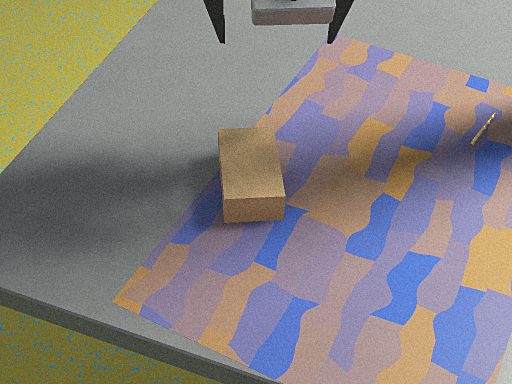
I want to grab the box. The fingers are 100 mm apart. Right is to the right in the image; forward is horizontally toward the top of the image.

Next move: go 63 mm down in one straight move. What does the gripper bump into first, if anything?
Nothing
